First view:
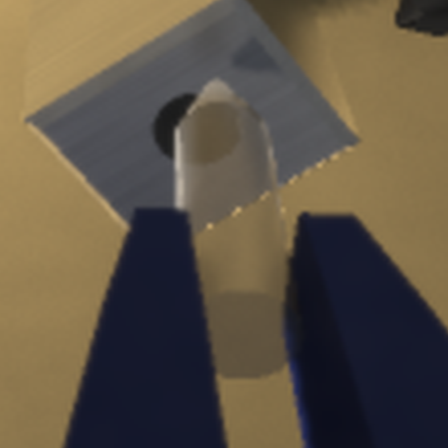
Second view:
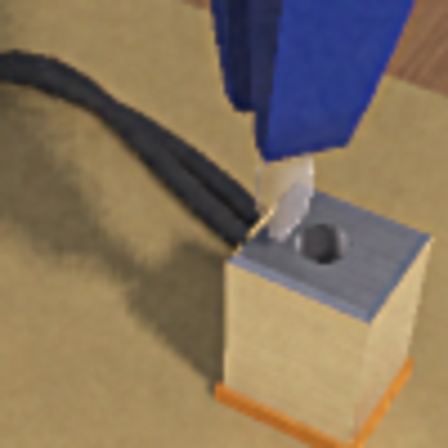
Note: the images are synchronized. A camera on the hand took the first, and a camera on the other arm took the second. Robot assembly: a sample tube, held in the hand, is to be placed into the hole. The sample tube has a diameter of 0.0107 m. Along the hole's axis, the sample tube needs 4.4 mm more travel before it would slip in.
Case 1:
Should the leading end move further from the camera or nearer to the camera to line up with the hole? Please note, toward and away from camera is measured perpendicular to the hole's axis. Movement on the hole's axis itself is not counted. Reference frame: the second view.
Further
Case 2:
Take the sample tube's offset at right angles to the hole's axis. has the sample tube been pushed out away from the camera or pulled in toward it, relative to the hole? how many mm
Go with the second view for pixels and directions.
pulled in toward the camera, 3 mm
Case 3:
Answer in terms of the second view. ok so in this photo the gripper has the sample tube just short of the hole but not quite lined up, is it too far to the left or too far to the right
too far to the left
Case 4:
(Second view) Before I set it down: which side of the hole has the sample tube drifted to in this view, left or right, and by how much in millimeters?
Left, 9 millimeters
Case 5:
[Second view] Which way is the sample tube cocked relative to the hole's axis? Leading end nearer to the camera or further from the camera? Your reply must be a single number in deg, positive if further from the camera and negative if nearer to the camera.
3
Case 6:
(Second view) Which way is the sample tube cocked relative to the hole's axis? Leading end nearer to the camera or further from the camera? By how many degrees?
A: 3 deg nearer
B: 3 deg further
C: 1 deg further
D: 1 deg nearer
B
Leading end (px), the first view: [216, 89]
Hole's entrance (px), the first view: [197, 129]
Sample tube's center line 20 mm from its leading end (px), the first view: [229, 204]
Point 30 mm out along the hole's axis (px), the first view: [225, 316]
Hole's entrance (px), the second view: [323, 243]
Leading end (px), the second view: [279, 235]
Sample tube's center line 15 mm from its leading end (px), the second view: [283, 181]
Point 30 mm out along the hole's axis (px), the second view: [335, 126]
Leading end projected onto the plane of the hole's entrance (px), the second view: [278, 251]
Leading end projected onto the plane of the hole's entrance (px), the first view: [212, 67]
